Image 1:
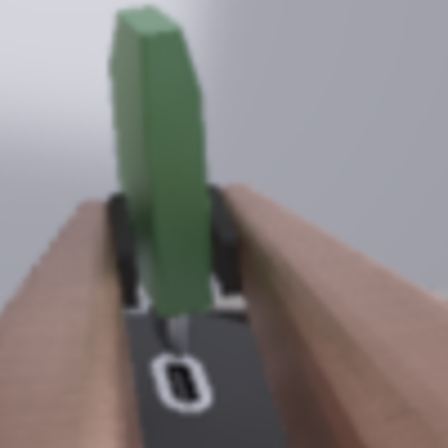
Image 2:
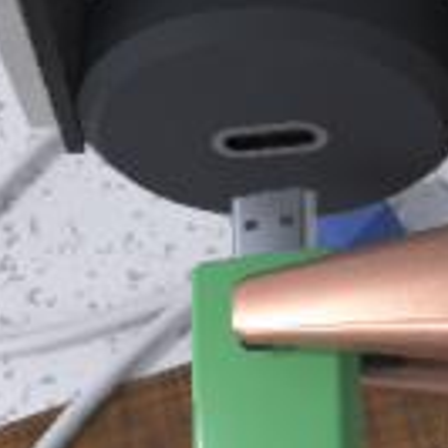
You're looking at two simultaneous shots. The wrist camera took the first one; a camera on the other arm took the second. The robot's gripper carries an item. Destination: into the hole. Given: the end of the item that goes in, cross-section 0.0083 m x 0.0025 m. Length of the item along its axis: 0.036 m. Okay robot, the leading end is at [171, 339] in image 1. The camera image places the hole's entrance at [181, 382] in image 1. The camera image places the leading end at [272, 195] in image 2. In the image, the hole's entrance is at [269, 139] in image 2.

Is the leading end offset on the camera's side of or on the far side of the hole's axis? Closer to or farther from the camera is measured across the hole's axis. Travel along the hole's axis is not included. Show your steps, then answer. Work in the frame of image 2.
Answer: Image 2: leading end at [272, 195], hole at [269, 139]
Image 1: leading end at [171, 339], hole at [181, 382]
Let g be the gap along the axis, d the offset away from image 2's camera, and s the offset to the right in image 2
s ≈ 0.4 mm
In image 2 it looks 5.6 mm out along the axis: 0.84 g + 0.55 d = 5.6
In image 1 it looks -1.8 mm across the axis (right is positive): -1.0 d + 0.01 s = -1.8
Solving: g = 5.5 mm, d = 1.8 mm
Answer: Far side

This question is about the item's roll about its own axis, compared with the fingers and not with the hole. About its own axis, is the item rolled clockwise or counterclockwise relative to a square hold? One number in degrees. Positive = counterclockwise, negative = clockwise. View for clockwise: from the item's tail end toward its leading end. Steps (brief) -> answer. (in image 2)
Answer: Across its leading end, its midline runs from [232, 201] to [313, 190]
Square in the fingers, that would run from [230, 198] to [315, 192]
So it's rolled about 10° counterclockwise
Answer: 10

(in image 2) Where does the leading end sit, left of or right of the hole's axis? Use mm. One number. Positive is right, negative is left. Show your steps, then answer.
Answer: Leading end at [272, 195], hole at [269, 139]
Gap along the axis ≈ 5.4 mm
Pushed straight in, it lands at [273, 149]
Its miss has a component of 4.3 px right
Scale that way ≈ 10.44 px/mm
Offset = 4.3 / 10.44 = 0.4 mm
Answer: 0.4

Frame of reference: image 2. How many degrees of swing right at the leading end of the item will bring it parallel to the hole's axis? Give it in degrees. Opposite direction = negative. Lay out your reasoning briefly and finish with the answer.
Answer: Leading end at [272, 195]
20 mm back along its center line: [276, 390]
If it were straight, that would be at [268, 378]
The difference has a component of 8.8 px right
At about 10.87 px/mm, that's 8.8 / 10.87 = 0.8 mm
Its tail end leans asin(0.8 / 20) = 2° that way, so its leading end points left
Answer: 2

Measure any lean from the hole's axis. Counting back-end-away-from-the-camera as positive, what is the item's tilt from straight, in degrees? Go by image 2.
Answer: 10 degrees

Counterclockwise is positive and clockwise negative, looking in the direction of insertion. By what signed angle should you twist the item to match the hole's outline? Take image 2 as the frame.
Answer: -7°

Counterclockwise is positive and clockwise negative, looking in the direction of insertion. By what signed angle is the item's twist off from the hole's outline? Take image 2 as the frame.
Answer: +7°
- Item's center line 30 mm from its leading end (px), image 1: [152, 74]
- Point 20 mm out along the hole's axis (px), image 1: [206, 218]
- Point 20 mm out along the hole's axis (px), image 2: [265, 318]
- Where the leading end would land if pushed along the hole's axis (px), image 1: [164, 381]

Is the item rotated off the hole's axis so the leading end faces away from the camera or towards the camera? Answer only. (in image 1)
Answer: Away
